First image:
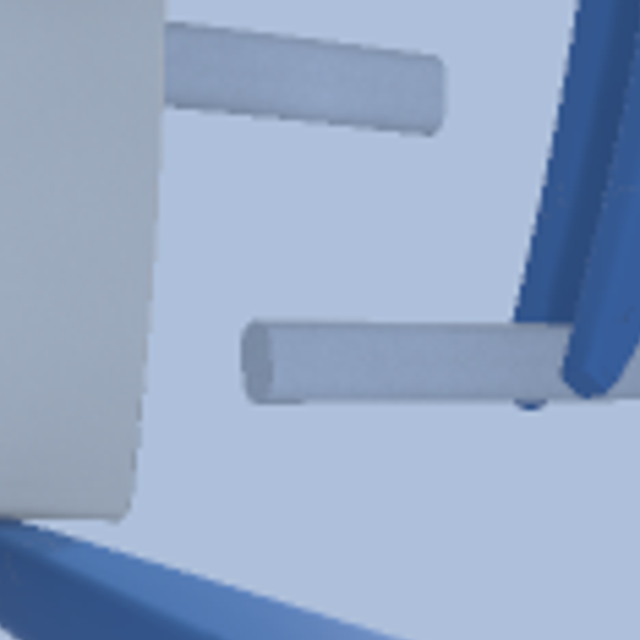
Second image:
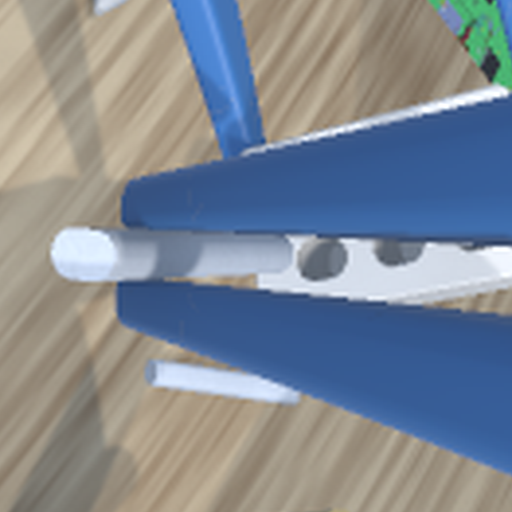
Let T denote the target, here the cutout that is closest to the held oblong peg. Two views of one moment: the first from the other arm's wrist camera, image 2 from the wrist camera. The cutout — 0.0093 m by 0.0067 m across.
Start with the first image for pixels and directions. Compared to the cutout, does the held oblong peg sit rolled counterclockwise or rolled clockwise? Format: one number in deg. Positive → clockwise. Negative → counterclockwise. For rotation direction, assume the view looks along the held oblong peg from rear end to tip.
+16

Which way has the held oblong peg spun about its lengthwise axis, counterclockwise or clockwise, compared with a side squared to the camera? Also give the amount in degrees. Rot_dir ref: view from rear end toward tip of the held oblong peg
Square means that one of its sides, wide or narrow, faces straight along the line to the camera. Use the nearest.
Hard to tell from this view: probably between 25° clockwise and 5° counterclockwise. I'd look again from closer, or from another side.

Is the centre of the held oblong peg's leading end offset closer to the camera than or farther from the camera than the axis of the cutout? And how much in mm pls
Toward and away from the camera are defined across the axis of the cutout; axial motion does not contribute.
0 mm

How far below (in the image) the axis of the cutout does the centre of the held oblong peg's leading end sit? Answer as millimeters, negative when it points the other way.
0

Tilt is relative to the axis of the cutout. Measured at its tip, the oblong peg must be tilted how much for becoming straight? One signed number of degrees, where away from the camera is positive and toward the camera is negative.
+2°

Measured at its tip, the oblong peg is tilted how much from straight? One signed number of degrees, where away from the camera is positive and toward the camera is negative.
-2°

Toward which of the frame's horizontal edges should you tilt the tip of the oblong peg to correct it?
Toward the top edge

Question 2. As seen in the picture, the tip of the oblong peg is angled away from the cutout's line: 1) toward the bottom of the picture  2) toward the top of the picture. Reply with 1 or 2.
1
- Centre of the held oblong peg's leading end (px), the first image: [256, 361]
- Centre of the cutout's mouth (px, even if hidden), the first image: [49, 353]
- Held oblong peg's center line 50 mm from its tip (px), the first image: [596, 362]
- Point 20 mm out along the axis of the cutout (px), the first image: [220, 363]
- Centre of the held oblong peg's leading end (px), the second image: [269, 252]
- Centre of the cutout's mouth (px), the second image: [320, 258]
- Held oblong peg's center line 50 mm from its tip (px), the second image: [129, 254]
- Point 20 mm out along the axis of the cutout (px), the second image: [277, 255]
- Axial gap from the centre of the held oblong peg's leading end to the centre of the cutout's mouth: 24 mm
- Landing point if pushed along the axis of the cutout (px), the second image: [322, 256]
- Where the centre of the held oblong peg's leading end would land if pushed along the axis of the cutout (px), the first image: [50, 350]

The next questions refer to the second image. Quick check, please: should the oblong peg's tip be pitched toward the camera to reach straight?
Yes
